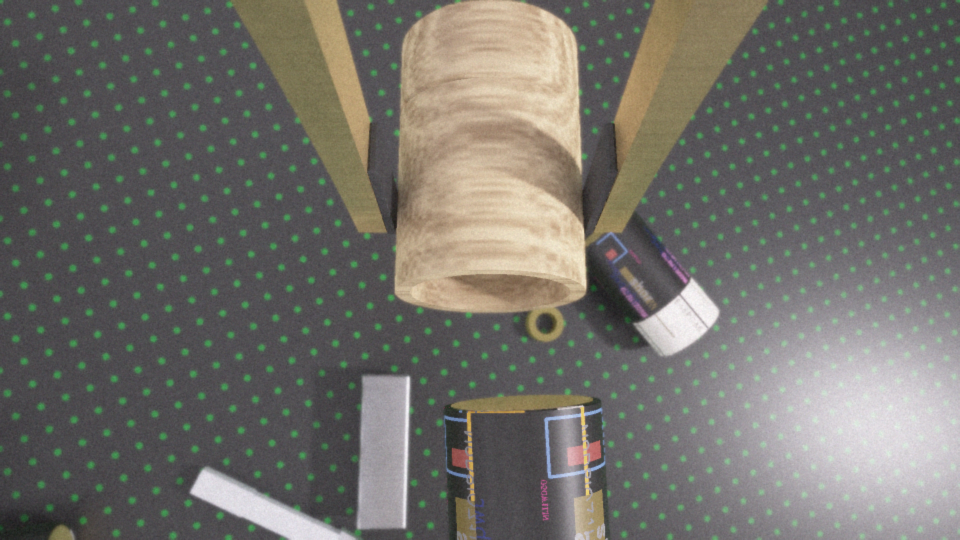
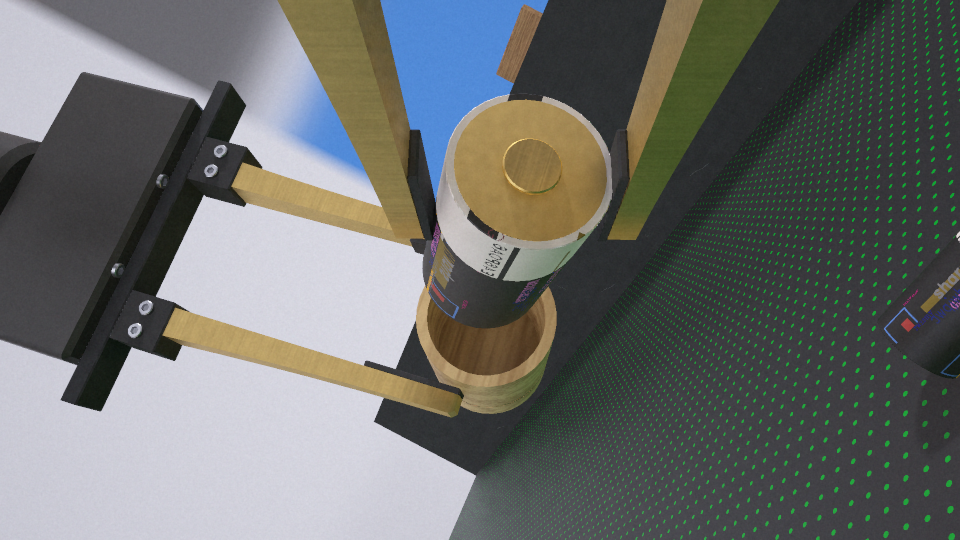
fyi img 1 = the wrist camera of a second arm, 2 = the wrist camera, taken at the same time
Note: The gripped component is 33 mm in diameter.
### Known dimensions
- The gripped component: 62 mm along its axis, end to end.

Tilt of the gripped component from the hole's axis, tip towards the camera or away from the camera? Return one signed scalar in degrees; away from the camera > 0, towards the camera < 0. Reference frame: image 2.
1
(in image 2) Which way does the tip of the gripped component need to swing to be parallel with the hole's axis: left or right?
right
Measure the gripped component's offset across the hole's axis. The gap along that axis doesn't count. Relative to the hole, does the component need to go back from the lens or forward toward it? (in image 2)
Forward toward the lens, 7 mm.
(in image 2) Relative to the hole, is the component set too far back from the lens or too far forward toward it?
Too far back from the lens, 7 mm.
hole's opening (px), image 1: (490, 293)
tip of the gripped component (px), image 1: (521, 401)
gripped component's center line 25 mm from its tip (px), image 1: (528, 524)
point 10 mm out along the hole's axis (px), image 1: (490, 338)
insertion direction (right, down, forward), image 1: [0.00, -0.97, 0.26]
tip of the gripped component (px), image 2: (483, 269)
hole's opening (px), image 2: (486, 316)
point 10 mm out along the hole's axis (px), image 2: (485, 307)
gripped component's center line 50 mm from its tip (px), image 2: (520, 192)
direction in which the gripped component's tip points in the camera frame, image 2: [-0.15, 0.31, 0.94]
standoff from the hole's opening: 24 mm
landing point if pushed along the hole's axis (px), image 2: (485, 294)
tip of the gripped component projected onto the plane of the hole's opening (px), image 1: (519, 291)
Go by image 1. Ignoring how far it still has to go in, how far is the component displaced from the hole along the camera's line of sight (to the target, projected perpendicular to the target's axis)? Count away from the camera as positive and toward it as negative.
-2 mm
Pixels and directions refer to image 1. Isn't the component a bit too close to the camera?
Yes
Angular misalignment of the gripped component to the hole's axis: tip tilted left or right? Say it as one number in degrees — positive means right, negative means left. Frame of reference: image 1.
-3
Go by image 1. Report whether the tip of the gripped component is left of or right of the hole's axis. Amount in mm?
right, 7 mm
